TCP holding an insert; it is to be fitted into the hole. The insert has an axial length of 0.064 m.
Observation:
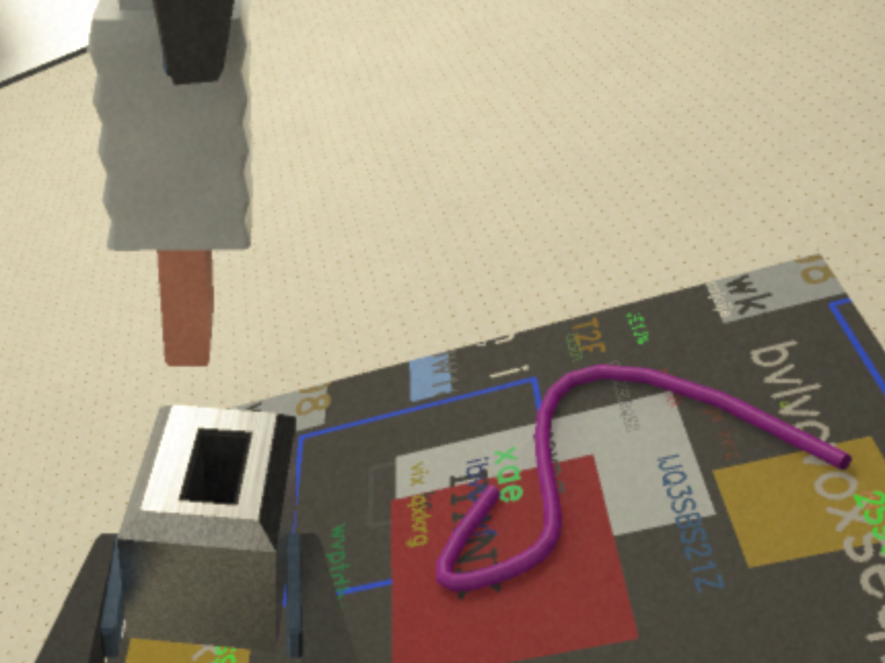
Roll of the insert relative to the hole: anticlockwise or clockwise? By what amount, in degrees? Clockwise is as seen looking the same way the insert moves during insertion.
anticlockwise, 7°
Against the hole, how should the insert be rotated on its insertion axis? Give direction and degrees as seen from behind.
Clockwise 7°
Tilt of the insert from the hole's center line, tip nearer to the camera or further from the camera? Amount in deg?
further, 1°
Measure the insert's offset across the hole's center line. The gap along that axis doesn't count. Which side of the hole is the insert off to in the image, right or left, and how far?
Left, 2.5 mm
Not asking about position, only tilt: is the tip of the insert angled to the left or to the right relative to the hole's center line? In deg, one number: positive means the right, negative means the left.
0
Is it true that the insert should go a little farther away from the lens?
No
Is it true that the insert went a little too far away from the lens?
Yes
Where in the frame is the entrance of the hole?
[216, 464]
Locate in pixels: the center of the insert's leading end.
[190, 341]
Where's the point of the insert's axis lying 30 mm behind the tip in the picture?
[178, 115]
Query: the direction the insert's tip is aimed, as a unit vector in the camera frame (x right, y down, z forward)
[0.00, 0.87, 0.49]
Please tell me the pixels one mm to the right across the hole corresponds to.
8.1
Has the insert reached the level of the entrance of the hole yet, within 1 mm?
no
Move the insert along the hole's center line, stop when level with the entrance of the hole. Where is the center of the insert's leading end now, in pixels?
[195, 439]
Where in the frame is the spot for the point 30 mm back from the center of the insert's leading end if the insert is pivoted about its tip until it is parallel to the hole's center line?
[179, 113]
